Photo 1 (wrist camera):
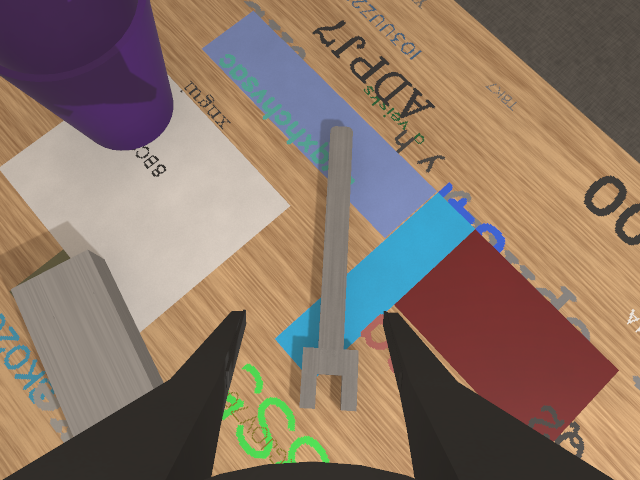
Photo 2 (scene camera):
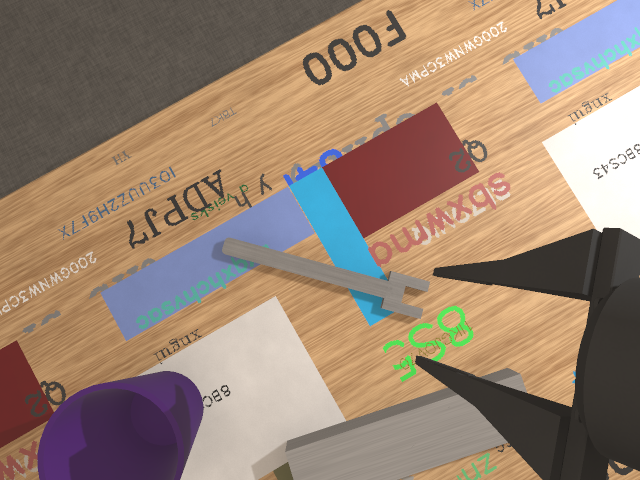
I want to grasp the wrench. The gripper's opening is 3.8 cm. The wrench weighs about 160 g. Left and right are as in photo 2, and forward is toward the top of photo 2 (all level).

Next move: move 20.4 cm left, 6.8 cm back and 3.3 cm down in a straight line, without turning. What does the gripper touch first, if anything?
Nothing
